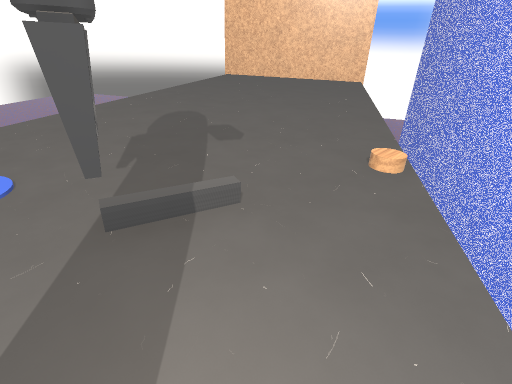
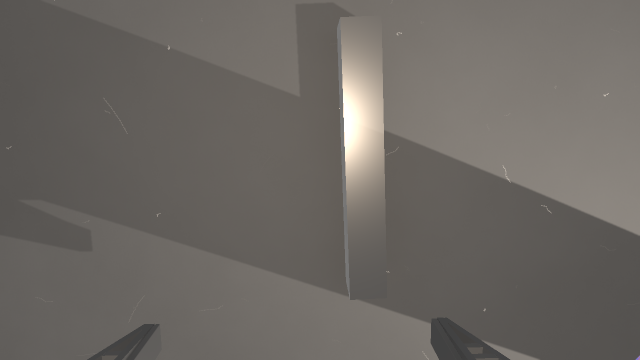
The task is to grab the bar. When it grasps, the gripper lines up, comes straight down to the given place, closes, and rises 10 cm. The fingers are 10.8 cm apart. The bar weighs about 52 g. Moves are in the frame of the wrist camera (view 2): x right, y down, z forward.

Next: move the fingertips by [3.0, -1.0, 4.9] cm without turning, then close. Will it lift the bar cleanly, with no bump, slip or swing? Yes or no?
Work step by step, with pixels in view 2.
Open fingertips: [255, 282] and [462, 278]
Their height above the table: 1.0 cm
Way in: clear.
The fingers overlap it by 1.4 cm from their tips.
Width at the pads: 1.7 cm
Once gripped, the pads press on it head-on.
Weight: about 52 g
Center of mass: [361, 162], 6.3 cm horizontally from the middle of where it's gripped
The pads can hold that.
Answer: Yes
